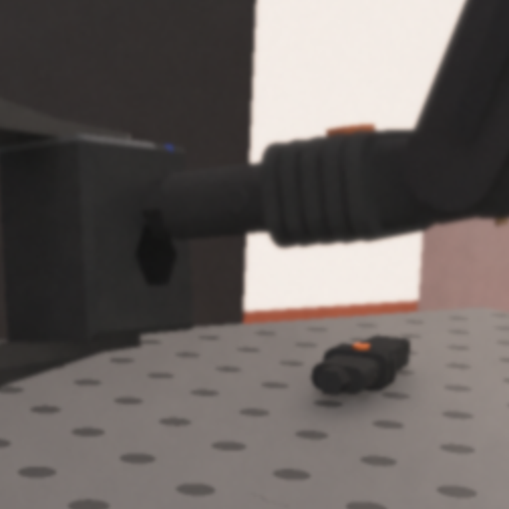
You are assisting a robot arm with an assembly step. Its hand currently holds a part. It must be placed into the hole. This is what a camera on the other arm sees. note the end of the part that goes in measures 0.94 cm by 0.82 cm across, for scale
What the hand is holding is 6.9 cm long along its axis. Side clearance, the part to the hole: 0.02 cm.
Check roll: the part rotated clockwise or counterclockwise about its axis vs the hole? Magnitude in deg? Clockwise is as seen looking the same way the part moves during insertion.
counterclockwise, 6°
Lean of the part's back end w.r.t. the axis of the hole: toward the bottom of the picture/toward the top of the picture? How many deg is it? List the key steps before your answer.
Tip at (161, 208)
30 mm back along its center line: (349, 187)
If it were straight, that would be at (351, 188)
The difference has a component of 0.4 px toward the top of the picture
At about 8.0 px/mm, that's 0.4 / 8.0 = 0.0 mm
Its back end leans asin(0.0 / 30) = 0° that way
=> 0°
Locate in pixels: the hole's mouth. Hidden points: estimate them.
(156, 254)
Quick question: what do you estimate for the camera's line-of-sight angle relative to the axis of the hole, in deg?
53°
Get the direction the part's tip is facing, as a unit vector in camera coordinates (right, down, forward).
[-0.79, 0.04, 0.61]
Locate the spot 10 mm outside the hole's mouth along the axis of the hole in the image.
(214, 250)
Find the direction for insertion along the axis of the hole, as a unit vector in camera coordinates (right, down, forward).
[-0.80, 0.04, 0.60]
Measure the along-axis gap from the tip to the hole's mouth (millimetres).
1.5 mm
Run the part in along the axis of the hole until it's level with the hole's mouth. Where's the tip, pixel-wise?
(152, 209)
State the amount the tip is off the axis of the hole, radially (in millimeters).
6.5 mm
